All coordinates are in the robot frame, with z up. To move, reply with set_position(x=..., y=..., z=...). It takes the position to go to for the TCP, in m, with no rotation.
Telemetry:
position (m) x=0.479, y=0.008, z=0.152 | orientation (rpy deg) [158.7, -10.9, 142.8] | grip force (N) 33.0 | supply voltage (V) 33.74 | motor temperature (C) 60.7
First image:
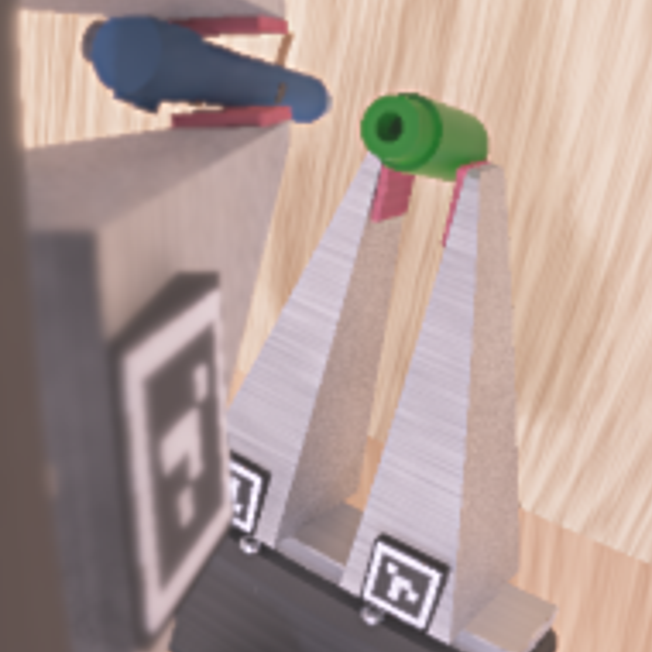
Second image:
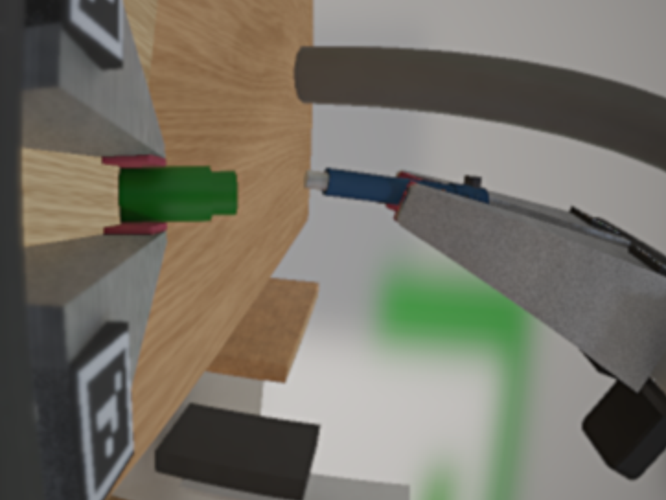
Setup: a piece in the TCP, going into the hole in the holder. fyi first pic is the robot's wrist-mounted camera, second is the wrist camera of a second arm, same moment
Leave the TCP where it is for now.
set_position(x=0.479, y=0.008, z=0.152)
